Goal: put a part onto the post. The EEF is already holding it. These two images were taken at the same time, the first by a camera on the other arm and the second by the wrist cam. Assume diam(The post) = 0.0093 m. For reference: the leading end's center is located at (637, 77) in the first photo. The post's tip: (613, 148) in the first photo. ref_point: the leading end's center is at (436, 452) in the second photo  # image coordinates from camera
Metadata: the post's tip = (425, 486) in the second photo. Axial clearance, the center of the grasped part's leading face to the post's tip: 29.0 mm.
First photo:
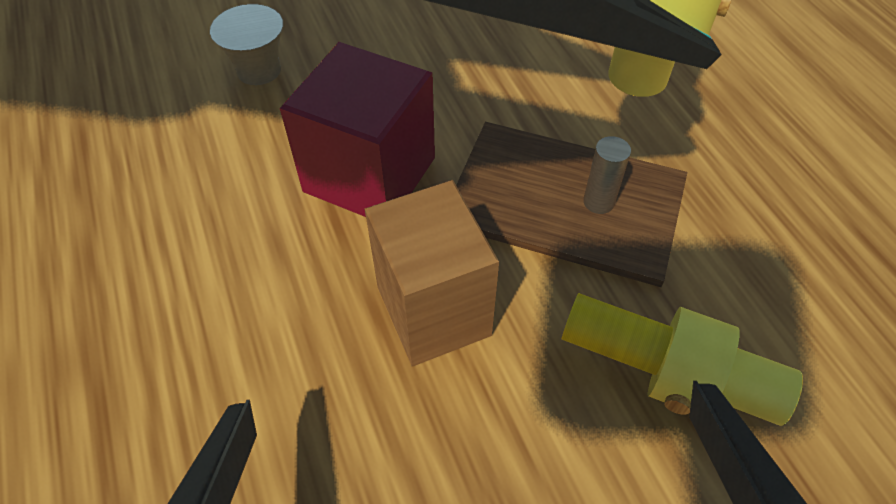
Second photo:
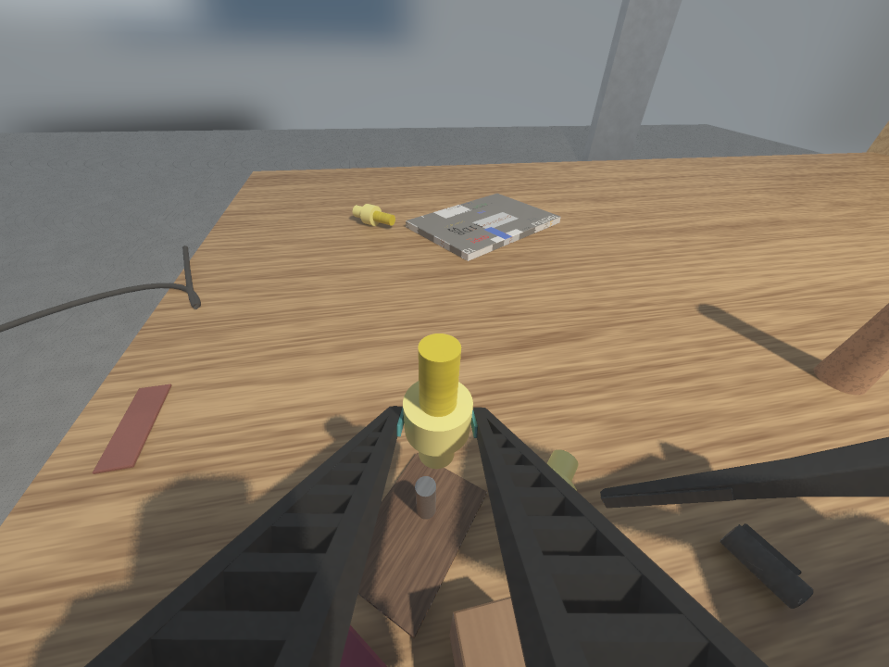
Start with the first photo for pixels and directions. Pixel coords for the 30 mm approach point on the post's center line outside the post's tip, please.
(637, 60)

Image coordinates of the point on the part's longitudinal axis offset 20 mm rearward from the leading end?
(660, 2)

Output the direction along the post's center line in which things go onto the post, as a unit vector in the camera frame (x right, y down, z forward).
[0.00, 0.57, 0.82]

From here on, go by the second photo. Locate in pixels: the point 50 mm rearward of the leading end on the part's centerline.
(439, 356)

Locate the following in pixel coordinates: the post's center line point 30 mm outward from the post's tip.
(424, 447)

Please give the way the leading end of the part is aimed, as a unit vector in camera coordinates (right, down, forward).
[-0.03, 0.78, 0.63]

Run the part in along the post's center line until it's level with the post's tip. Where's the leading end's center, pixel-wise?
(435, 489)

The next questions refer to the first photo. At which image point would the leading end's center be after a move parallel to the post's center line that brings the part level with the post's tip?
(613, 162)

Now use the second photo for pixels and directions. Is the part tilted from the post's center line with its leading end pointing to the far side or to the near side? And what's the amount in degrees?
near side, 1°

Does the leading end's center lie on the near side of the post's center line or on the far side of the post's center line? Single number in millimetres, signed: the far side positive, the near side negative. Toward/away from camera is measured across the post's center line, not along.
-1.6

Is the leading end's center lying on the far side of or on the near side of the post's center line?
near side
